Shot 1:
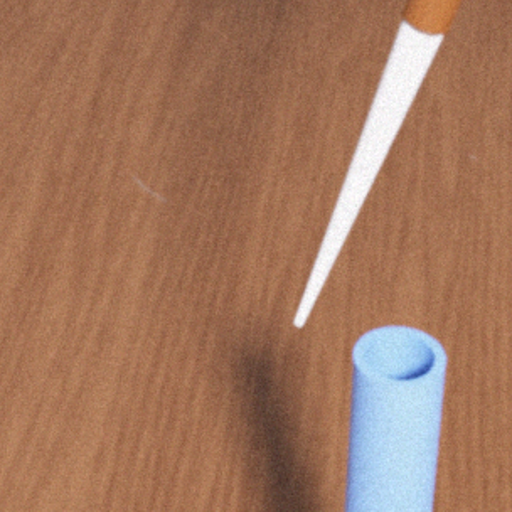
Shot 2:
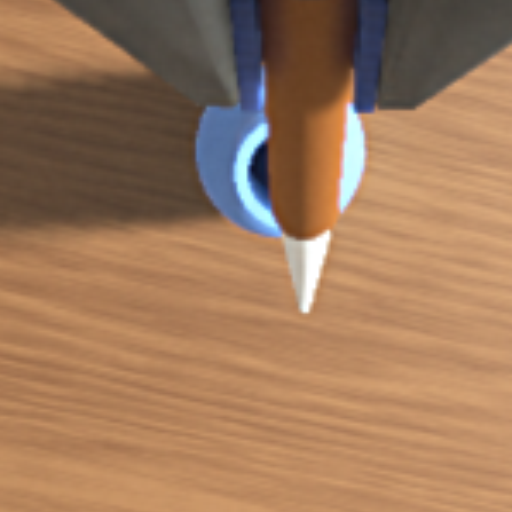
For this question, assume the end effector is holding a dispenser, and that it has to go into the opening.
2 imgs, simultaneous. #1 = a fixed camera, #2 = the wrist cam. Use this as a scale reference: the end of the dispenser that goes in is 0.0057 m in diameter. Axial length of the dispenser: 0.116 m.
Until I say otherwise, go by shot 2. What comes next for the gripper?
Tilt the dispenser's tail end 18° down in the image, pivoting on its tip. Shift the dispenser 15.6 mm up in the image. Then guide it straight in.
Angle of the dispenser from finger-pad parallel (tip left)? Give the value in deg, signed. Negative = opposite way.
0
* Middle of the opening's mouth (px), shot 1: x=399, y=356
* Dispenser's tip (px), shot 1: x=298, y=323
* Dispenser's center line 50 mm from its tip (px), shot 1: x=423, y=26
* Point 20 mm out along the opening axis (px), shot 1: x=407, y=247
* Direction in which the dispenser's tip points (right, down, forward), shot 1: [-0.33, 0.87, 0.38]
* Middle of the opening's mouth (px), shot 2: x=289, y=173
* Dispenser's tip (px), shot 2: x=303, y=307
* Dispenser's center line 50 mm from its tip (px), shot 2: x=305, y=208
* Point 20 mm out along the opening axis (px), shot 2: x=293, y=183
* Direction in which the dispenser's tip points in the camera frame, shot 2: [0.00, -0.02, 1.00]
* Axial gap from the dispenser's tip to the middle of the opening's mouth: 8.5 mm
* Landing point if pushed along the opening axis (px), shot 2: x=301, y=299
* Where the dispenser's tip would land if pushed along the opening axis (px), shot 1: x=296, y=369
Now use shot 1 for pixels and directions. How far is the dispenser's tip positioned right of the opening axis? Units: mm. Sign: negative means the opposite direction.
-15.1
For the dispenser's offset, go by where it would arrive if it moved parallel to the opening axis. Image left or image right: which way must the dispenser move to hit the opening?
Image right
